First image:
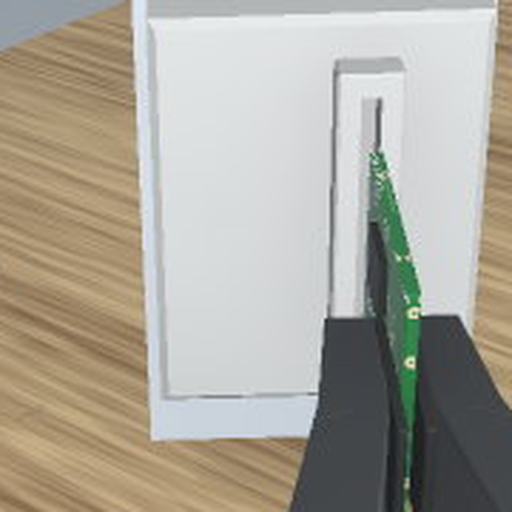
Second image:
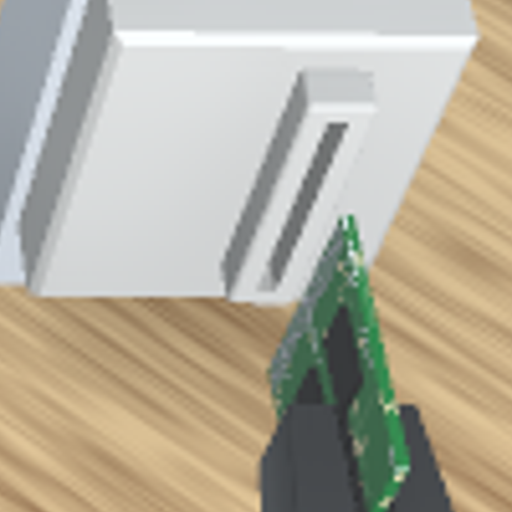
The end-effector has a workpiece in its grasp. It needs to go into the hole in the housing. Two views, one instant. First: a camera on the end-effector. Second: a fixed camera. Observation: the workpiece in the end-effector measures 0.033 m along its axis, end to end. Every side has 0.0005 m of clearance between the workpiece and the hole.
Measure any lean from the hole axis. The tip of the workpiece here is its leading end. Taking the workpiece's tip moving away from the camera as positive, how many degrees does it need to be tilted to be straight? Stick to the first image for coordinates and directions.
1.8°
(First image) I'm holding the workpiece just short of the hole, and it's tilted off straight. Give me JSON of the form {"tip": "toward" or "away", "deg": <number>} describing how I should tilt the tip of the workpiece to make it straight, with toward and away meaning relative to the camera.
{"tip": "away", "deg": 1.8}
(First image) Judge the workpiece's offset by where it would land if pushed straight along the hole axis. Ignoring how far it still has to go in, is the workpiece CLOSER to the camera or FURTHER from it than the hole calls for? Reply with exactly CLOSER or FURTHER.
FURTHER
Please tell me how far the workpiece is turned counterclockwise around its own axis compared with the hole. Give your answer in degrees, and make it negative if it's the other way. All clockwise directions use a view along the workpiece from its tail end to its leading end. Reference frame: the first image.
0.0
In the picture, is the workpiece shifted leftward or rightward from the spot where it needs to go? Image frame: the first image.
It's shifted leftward.
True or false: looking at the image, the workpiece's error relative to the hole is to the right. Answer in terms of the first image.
False
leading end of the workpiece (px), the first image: x=370, y=282
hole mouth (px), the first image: x=367, y=230
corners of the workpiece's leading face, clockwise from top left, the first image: x=369, y=152, x=383, y=151, x=371, y=400, x=359, y=401
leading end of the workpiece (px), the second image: x=308, y=293
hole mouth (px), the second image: x=300, y=210
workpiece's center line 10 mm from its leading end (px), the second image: x=324, y=366
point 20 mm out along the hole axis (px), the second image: x=330, y=349
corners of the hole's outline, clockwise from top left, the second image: x=327, y=122, x=348, y=123, x=275, y=292, x=255, y=292
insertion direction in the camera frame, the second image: [-0.03, -0.77, 0.64]
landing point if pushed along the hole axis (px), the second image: x=292, y=217
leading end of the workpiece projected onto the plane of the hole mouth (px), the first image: x=361, y=242
